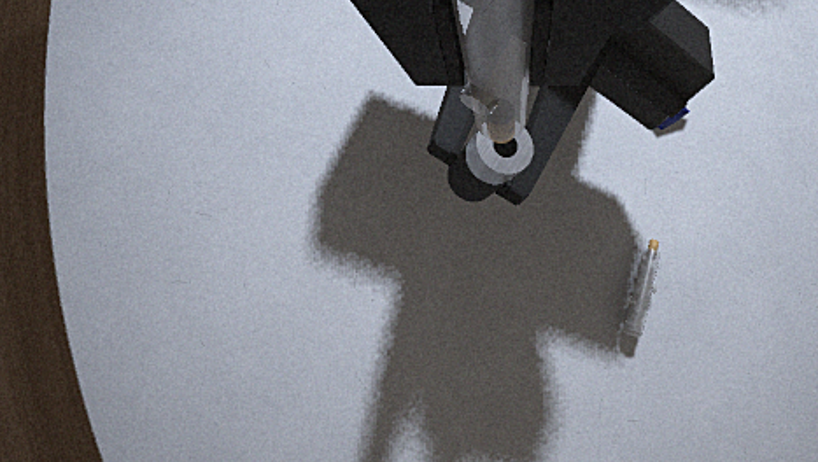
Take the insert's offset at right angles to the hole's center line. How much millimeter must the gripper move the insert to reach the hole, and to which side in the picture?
3.8 mm to the right
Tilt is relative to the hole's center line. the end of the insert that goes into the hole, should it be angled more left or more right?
left
